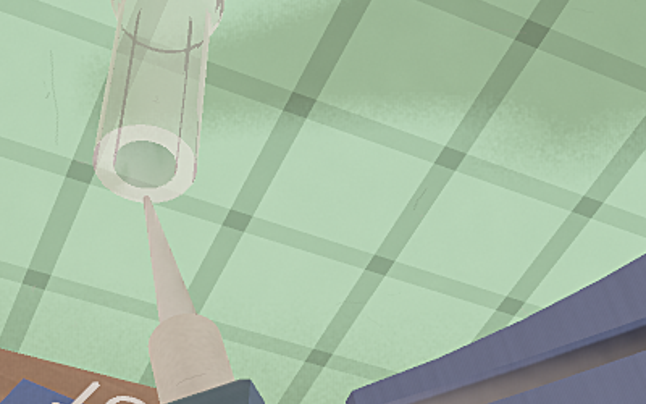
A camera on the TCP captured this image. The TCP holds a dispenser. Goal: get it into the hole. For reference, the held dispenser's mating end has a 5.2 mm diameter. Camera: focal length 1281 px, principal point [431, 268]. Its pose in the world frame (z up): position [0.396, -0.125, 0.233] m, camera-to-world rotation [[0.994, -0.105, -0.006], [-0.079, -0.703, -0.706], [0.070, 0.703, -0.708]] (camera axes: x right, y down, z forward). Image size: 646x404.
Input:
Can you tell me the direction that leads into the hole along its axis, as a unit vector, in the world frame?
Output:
[0.00, 0.00, -1.00]

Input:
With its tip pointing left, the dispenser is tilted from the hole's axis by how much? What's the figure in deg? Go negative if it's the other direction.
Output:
10

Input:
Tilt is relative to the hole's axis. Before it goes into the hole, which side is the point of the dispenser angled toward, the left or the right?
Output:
It's angled toward the left.

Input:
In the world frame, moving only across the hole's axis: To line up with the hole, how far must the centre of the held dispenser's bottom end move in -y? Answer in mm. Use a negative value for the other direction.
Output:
-1

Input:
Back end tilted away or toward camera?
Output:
toward

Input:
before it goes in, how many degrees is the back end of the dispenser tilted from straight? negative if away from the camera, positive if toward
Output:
+15°

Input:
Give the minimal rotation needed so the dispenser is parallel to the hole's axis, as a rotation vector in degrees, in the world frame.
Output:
[11, -15, 0]
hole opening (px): [145, 164]
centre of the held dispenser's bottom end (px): [146, 198]
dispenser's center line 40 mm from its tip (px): [187, 354]
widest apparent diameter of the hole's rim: 64 px
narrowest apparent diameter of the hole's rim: 47 px
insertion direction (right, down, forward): [-0.07, -0.70, 0.71]
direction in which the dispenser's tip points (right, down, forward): [-0.30, -0.51, 0.81]
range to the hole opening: 19.5 cm
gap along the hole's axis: 7 mm
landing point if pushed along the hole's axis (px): [150, 167]
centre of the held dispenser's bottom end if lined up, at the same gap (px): [140, 196]
